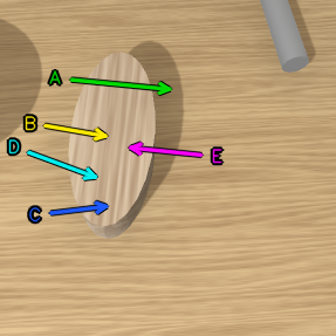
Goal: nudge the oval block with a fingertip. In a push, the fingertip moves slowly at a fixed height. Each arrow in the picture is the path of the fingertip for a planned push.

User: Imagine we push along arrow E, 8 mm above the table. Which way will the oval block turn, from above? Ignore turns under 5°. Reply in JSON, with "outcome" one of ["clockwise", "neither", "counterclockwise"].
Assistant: {"outcome": "neither"}

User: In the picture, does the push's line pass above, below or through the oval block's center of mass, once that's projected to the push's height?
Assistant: Through it

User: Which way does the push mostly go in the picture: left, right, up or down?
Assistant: left

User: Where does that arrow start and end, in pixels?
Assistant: From (200, 154) to (131, 147)
